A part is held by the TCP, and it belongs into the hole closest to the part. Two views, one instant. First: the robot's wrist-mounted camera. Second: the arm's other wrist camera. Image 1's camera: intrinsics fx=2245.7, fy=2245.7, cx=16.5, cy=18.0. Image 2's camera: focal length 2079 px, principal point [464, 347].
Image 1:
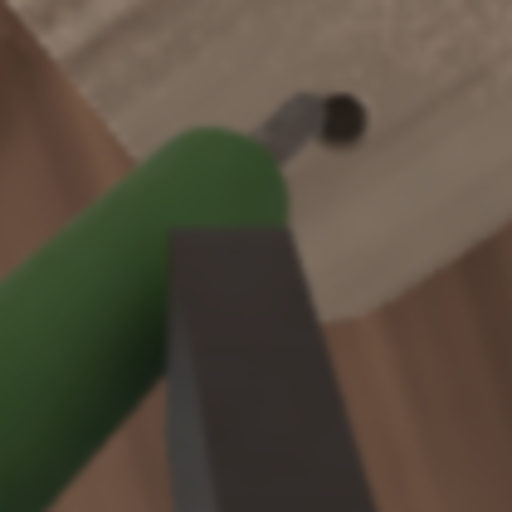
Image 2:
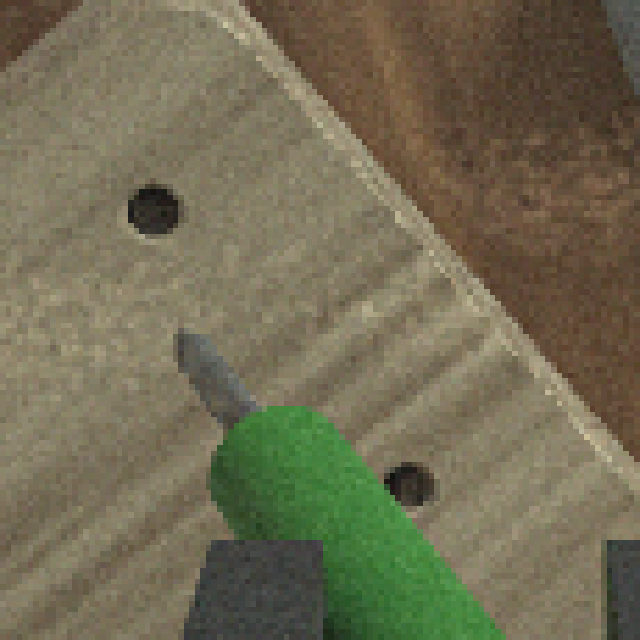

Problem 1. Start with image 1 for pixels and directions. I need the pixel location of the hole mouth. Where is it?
[341, 120]

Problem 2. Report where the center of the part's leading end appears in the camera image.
[320, 98]

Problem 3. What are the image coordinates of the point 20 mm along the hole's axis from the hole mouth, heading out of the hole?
[341, 214]

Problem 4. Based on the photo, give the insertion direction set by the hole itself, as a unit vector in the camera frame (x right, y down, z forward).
[0.14, -0.26, 0.95]

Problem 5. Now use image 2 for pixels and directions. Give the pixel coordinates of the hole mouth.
[153, 213]

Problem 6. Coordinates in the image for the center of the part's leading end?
[179, 332]

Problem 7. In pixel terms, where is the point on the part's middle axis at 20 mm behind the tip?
[255, 438]

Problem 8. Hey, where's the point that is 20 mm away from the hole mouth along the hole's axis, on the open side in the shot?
[152, 289]

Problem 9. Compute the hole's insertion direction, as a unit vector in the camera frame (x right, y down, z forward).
[-0.14, -0.32, 0.94]

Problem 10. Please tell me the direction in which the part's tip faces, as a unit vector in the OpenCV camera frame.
[-0.36, -0.35, 0.87]

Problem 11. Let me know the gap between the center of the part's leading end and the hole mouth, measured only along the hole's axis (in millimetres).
13 mm

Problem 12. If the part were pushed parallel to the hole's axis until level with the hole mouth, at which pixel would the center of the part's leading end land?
[178, 282]

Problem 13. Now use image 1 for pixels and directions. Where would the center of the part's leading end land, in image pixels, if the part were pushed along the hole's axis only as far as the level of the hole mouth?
[321, 47]

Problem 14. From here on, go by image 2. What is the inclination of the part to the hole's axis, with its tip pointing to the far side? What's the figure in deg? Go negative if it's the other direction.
-2

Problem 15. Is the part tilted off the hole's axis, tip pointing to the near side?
yes

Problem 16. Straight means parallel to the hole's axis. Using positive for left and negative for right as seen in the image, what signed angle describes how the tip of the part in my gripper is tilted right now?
13°

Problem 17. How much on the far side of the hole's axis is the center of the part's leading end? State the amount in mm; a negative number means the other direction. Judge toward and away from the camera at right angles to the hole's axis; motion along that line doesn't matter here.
6

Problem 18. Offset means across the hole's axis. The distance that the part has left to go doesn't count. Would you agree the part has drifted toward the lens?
No
